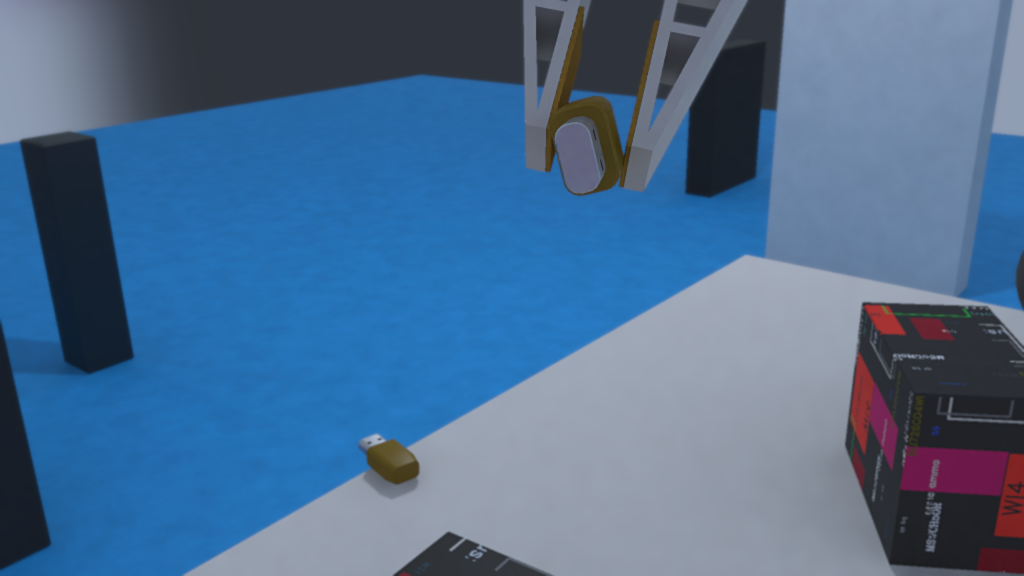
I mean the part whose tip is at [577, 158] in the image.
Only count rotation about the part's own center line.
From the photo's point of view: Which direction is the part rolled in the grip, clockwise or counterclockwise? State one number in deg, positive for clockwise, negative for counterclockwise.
-25
